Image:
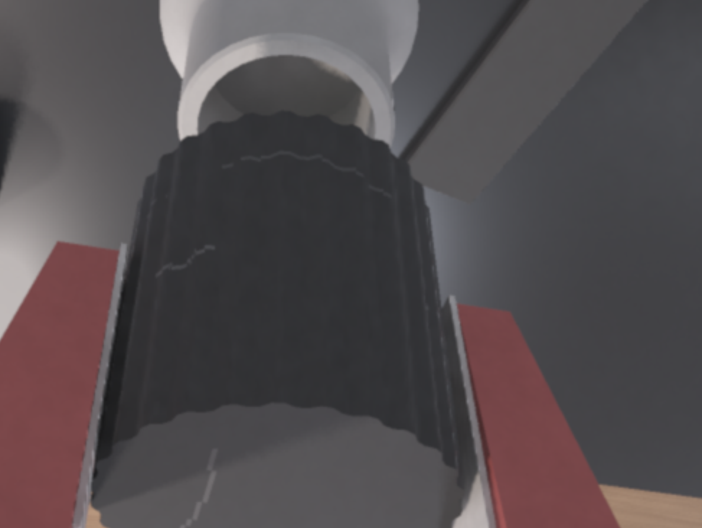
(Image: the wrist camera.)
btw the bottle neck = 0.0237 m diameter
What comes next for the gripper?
It's lined up and straight, so slide it straight on.
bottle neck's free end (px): [286, 133]
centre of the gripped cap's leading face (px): [282, 231]
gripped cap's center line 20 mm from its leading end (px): [278, 398]
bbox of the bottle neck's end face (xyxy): [181, 40, 390, 210]
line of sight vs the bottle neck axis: 38.0°
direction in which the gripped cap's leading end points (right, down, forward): [0.02, -0.79, 0.62]
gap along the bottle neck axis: 15.3 mm
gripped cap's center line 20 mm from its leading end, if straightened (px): [278, 398]
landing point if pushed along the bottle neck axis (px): [285, 133]
